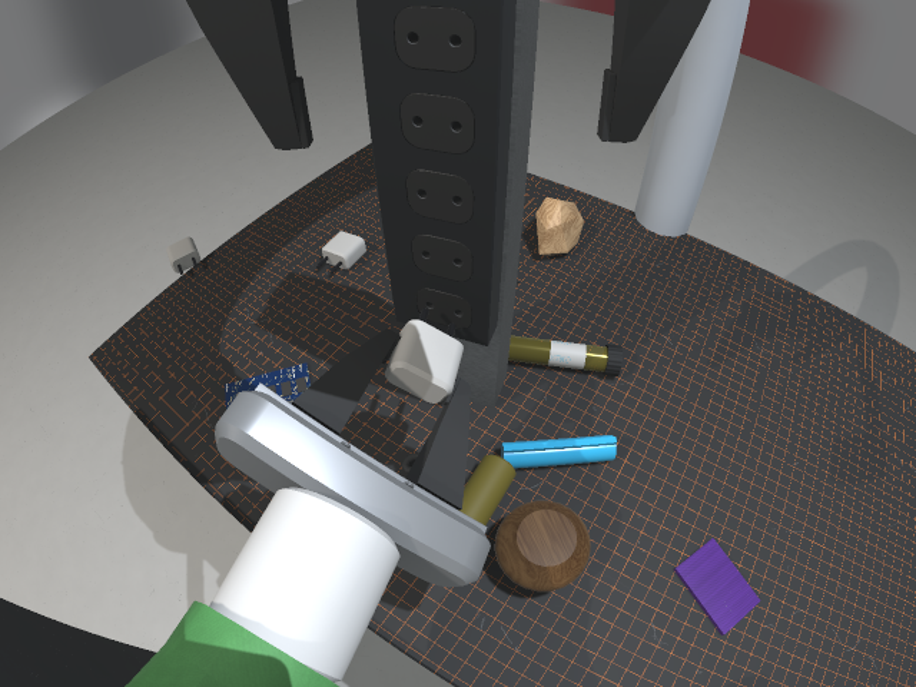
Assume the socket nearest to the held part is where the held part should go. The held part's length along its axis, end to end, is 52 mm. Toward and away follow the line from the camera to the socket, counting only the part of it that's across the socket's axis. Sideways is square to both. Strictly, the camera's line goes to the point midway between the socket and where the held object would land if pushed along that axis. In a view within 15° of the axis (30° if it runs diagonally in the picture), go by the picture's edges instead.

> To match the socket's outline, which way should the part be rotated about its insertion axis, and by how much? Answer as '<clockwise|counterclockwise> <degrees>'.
counterclockwise 30
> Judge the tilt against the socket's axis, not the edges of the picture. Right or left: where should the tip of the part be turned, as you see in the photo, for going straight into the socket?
right
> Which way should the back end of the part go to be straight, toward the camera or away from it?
Away from the camera, by 5°.
